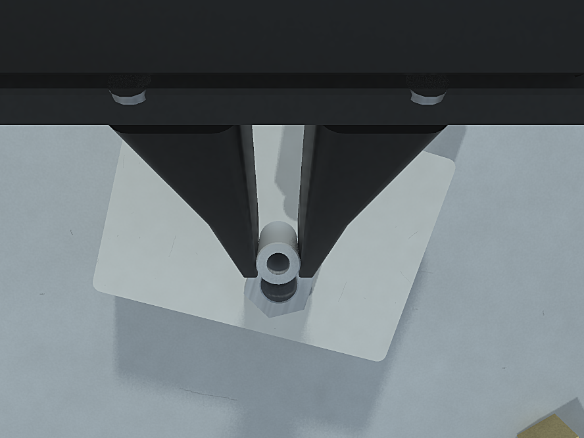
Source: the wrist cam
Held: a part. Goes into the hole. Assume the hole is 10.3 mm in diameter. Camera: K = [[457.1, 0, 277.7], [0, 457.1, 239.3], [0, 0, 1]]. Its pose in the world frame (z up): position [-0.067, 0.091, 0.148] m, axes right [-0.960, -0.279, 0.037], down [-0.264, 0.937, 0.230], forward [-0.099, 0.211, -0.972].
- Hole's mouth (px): x=279, y=285
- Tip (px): x=278, y=239
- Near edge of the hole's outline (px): x=276, y=267
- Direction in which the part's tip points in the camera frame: [0.00, -0.28, 0.96]
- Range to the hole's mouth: 12.9 cm
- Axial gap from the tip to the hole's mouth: 7.4 mm
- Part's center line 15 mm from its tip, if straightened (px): x=280, y=254
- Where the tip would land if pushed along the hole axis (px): x=277, y=232
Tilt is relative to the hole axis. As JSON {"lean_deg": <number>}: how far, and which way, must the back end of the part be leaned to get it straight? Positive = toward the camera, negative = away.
{"lean_deg": 3}
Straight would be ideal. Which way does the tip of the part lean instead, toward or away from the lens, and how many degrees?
Toward the lens, 3°
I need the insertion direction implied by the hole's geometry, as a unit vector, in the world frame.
[0.00, 0.00, -1.00]
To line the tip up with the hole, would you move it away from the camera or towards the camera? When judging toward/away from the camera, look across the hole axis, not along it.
Away
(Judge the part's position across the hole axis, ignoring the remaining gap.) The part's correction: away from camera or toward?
Away from the camera.
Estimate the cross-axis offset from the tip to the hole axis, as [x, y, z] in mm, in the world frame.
[-4.7, 14.2, 0.0]
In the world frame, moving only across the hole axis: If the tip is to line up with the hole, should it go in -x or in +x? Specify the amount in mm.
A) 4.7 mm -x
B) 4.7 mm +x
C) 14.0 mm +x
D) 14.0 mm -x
A
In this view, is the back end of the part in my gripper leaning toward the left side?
Yes
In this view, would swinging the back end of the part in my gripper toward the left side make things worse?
Yes
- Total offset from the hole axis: 15.0 mm
